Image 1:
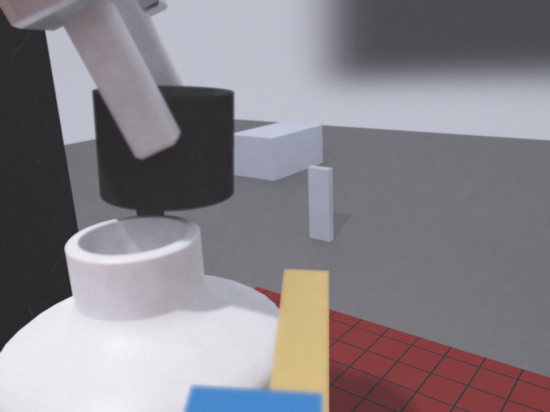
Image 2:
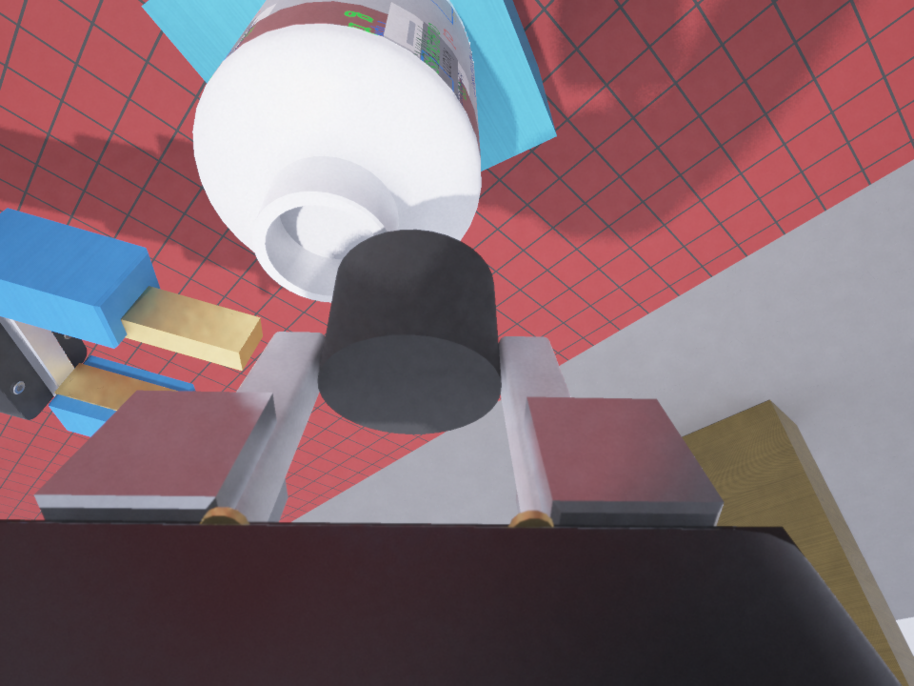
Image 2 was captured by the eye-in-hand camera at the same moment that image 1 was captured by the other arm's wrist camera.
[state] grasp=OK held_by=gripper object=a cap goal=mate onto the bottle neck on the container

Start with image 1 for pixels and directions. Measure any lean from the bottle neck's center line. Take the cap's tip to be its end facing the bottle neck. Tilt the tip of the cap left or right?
Right

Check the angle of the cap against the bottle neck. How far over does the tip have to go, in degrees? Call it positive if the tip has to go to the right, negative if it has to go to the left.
+3.9°

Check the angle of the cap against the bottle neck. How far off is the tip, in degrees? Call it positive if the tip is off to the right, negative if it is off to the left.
-3.9°

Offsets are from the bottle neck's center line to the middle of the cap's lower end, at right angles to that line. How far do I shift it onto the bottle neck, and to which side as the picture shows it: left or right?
11 mm to the left

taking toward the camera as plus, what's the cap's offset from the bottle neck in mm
-21 mm
